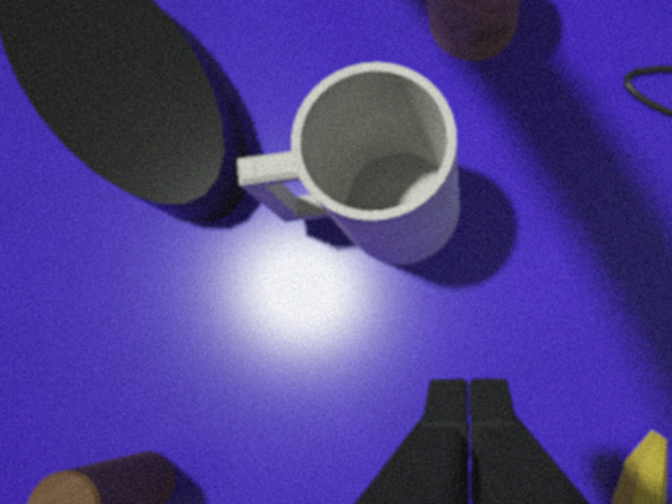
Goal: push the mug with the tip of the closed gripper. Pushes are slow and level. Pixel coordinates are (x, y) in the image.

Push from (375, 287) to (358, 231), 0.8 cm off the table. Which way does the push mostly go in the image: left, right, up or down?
up

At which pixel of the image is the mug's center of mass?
(377, 183)

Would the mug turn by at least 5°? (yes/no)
yes
